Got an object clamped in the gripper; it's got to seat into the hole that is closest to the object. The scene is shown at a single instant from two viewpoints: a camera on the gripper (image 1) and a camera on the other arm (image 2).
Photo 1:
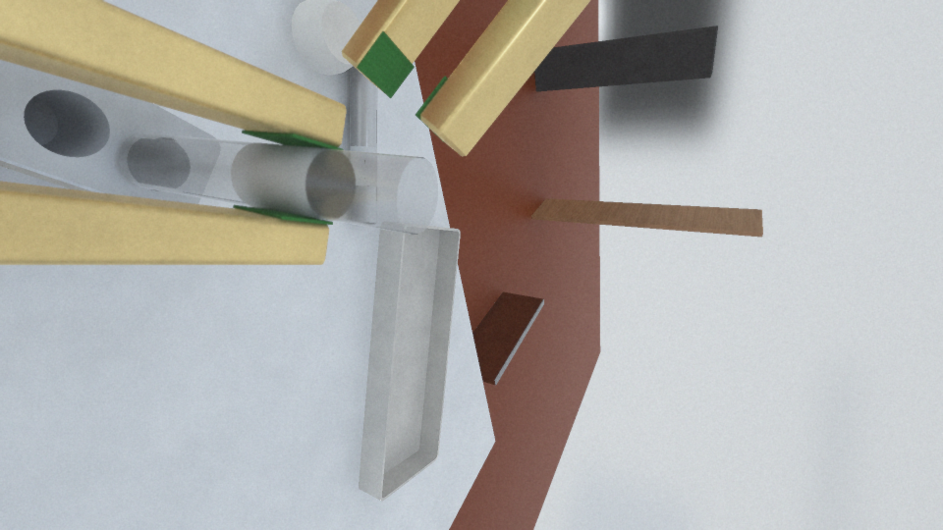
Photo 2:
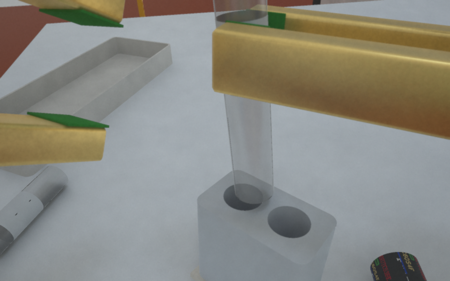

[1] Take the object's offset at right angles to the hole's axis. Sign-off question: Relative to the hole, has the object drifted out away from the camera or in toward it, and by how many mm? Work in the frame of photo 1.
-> In toward the camera, 5.8 mm

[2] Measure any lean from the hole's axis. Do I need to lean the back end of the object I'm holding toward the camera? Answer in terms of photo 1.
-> Yes.

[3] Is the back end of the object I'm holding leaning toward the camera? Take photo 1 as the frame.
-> No.
